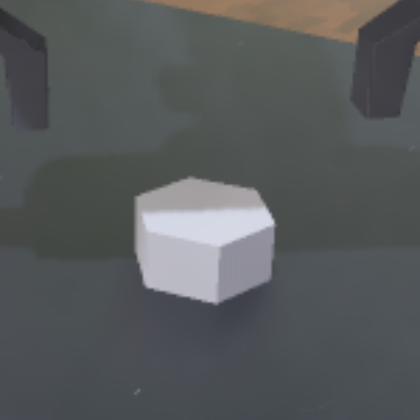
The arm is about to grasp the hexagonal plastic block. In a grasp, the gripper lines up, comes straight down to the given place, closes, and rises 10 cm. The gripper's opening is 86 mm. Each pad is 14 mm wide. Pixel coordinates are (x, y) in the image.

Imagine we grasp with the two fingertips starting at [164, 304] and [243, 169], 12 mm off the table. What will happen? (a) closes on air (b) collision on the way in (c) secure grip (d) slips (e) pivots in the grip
c
